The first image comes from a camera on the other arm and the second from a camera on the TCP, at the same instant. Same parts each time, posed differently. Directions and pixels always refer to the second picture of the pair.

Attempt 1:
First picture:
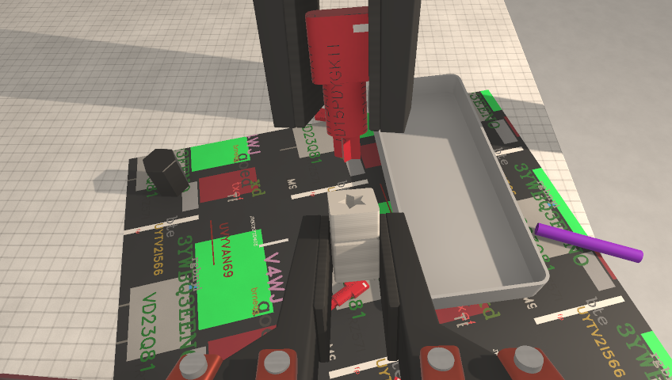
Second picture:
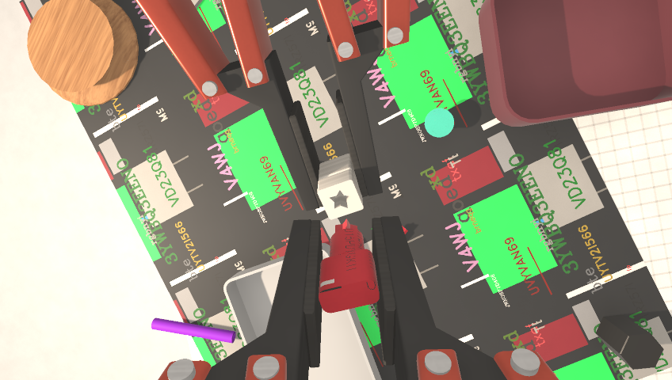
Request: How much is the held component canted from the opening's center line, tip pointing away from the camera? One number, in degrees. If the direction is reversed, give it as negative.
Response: 5
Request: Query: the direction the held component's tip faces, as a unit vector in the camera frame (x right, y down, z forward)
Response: [0.00, -0.39, 0.92]
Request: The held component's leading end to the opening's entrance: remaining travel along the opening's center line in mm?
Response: 11.2 mm

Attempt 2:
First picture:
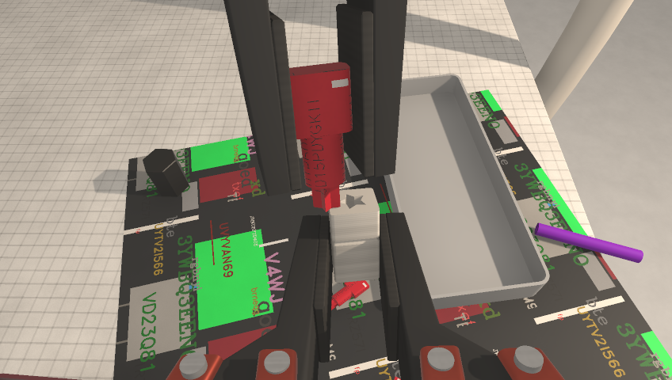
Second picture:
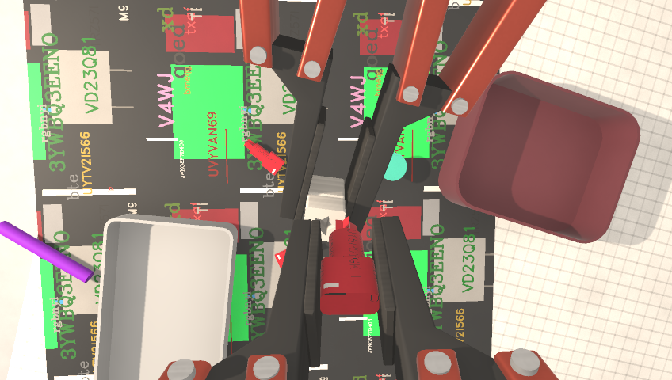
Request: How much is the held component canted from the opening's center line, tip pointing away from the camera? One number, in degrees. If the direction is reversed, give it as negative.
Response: 1
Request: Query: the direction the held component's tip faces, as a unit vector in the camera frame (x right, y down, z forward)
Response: [-0.02, -0.47, 0.88]
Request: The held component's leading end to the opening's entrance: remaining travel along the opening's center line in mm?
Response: 0.2 mm

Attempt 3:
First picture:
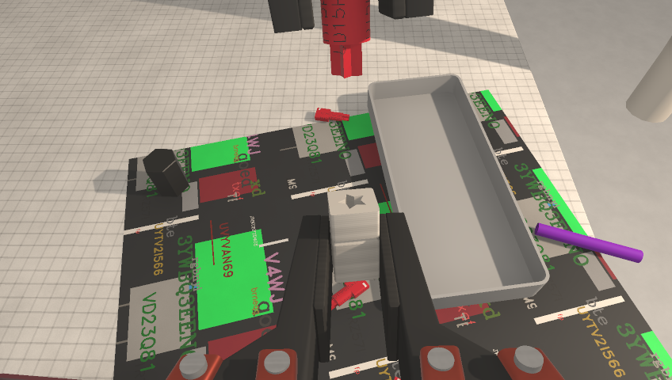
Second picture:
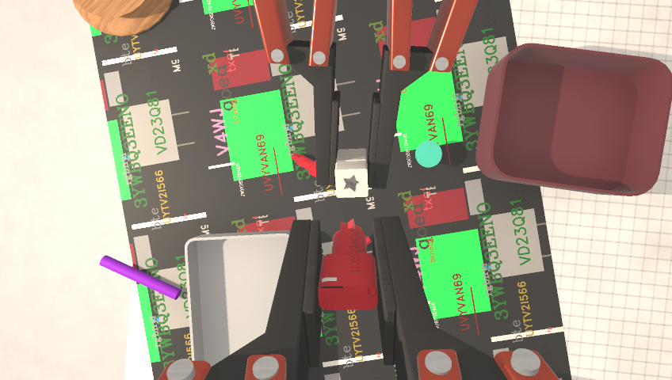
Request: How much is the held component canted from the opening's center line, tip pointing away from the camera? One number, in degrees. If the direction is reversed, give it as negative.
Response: 2
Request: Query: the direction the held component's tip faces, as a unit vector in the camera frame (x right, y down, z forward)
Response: [0.05, -0.40, 0.91]
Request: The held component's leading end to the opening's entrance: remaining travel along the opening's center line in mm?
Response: 33.7 mm

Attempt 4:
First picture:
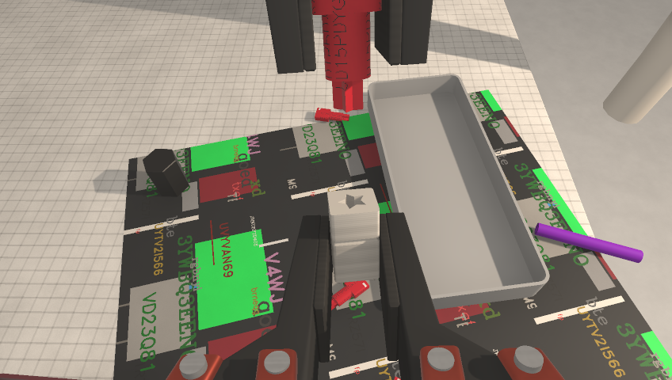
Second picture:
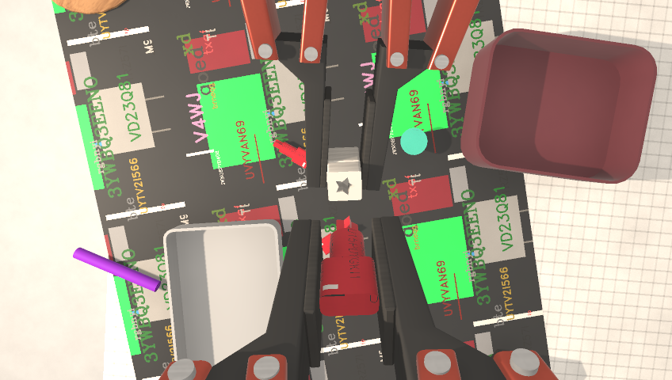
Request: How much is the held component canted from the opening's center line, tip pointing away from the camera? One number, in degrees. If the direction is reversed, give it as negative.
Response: 0
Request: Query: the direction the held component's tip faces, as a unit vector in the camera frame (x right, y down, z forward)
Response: [0.00, -0.49, 0.87]
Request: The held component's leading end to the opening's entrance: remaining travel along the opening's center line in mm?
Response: 25.7 mm

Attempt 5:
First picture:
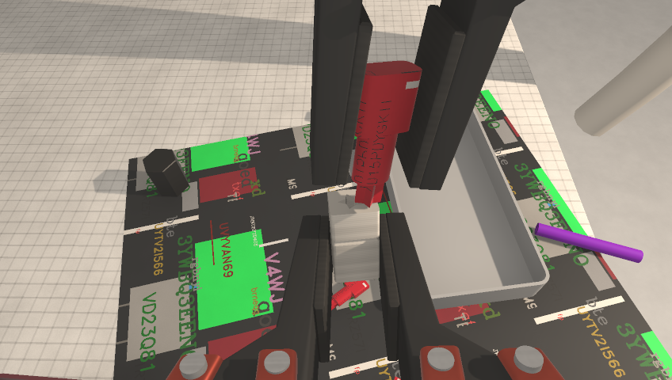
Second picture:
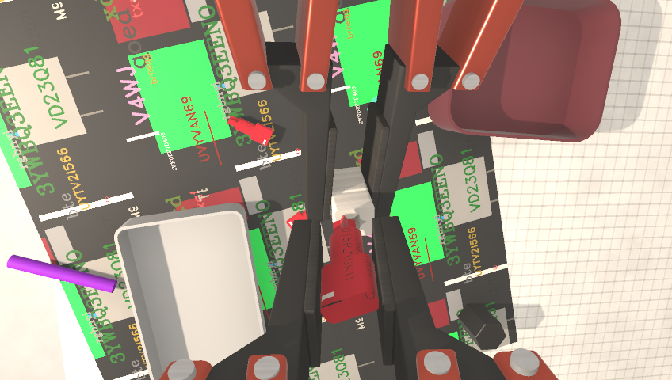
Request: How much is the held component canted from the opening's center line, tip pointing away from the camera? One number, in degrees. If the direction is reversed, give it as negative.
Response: 8
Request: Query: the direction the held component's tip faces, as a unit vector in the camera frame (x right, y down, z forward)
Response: [-0.02, -0.52, 0.85]
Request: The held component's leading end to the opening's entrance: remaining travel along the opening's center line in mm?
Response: 0.7 mm

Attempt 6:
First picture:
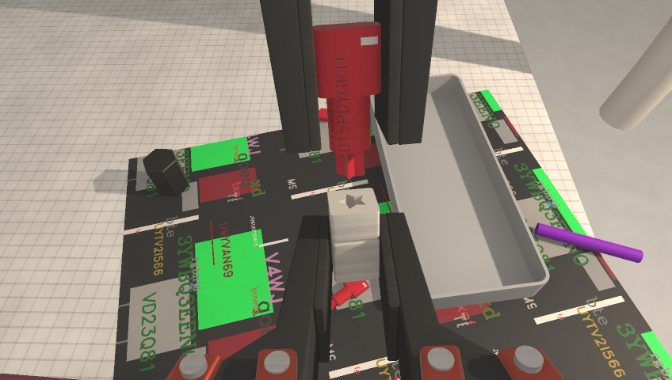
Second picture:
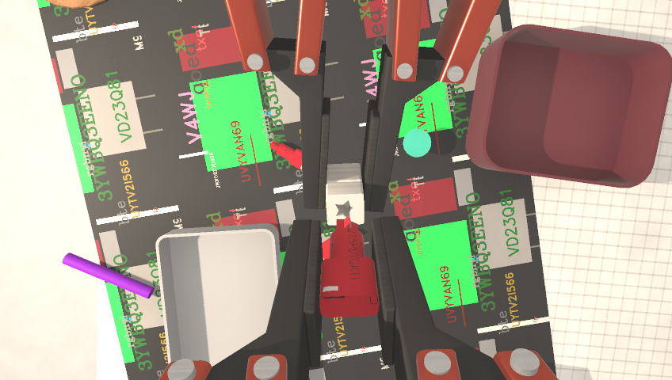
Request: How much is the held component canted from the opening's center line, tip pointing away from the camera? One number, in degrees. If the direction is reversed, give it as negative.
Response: 0
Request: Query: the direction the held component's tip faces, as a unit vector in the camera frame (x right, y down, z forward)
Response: [0.00, -0.51, 0.86]
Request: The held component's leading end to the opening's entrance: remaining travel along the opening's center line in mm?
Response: 8.5 mm
